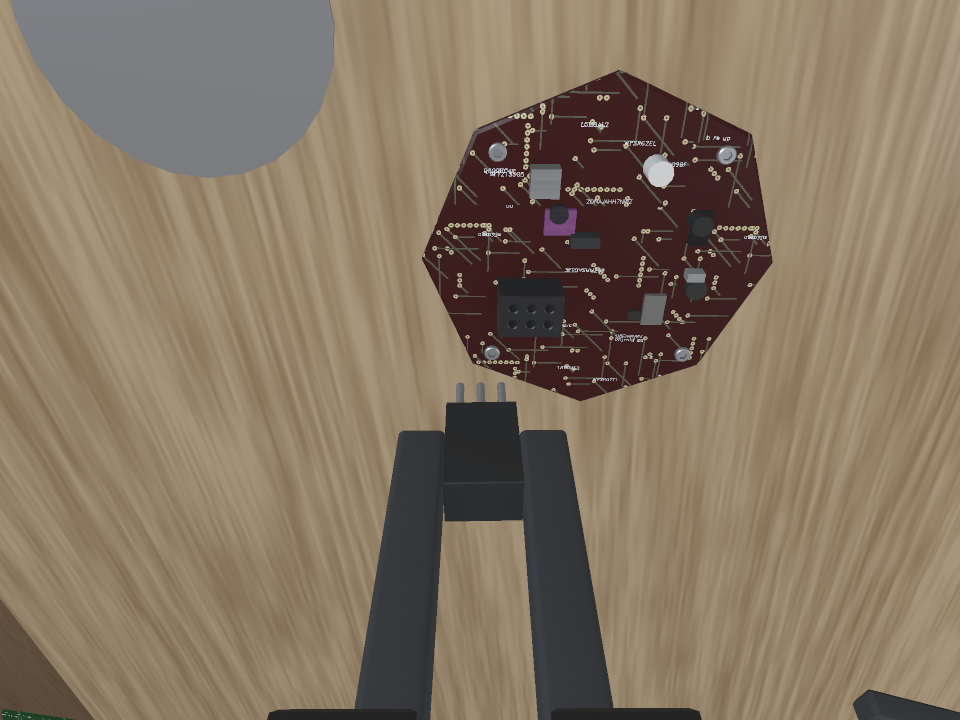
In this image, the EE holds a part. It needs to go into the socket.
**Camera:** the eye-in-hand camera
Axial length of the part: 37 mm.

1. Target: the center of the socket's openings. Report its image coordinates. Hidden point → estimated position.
(531, 317)

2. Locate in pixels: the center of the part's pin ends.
(480, 393)

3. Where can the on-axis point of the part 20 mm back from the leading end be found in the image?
(482, 446)

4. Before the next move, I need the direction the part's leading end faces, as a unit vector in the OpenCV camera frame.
[-0.02, -0.55, 0.83]

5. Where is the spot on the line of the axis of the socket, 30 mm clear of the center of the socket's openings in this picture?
(539, 377)

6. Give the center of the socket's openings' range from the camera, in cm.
18.5 cm

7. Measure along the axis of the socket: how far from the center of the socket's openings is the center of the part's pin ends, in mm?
28.9 mm

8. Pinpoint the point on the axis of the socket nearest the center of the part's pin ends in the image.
(539, 375)

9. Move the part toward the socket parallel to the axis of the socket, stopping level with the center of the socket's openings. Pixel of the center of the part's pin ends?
(479, 334)

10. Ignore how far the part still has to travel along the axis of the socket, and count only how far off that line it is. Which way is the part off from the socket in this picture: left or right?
left

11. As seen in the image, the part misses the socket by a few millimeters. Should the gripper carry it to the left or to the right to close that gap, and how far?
To the right, 14.9 mm

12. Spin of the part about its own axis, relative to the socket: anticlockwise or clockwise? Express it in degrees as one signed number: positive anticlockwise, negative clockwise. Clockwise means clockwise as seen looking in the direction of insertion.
+1

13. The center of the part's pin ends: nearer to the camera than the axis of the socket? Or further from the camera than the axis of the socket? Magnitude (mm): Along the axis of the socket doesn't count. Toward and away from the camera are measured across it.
4.3 mm further

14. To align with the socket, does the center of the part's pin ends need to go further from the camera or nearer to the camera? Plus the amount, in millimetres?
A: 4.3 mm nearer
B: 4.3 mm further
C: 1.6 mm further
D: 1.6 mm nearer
A

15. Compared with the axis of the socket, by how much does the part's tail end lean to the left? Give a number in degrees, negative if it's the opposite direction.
0

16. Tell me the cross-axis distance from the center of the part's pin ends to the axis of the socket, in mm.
15.5
